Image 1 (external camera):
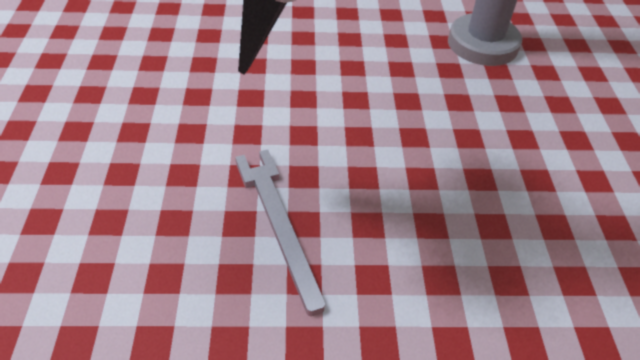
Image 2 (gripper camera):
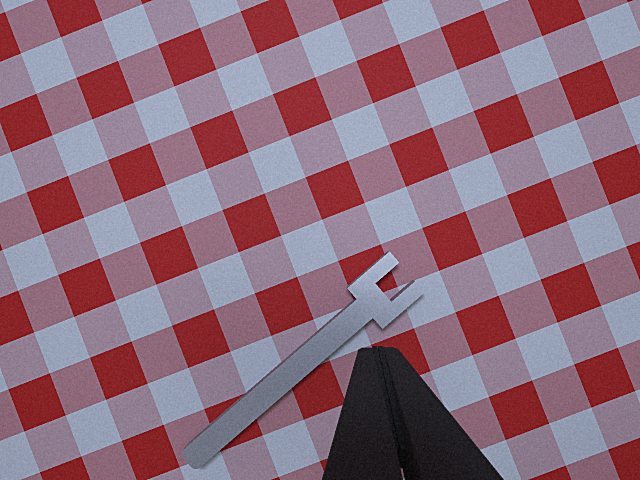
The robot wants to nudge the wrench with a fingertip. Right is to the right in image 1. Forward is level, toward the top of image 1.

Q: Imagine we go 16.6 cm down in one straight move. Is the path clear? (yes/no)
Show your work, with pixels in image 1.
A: Path of the gripper's tip: [243, 70] to [252, 203]
Height above the table: 14.2 cm to -2.4 cm
After 13.3 cm, a finger hits the wrench at [254, 180].
Answer: no
